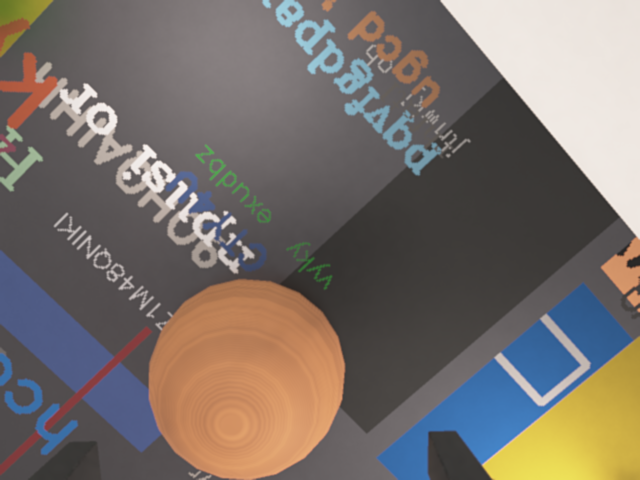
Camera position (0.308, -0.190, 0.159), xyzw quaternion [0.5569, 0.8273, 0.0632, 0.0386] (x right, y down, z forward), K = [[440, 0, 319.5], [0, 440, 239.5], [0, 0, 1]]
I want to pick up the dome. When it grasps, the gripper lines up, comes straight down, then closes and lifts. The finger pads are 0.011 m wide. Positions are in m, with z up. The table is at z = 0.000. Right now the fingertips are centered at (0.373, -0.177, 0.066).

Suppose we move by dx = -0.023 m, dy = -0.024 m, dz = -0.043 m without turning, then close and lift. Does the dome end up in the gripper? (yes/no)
no

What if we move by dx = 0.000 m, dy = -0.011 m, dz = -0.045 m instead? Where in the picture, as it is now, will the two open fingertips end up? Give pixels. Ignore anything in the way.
(132, 363) and (362, 356)
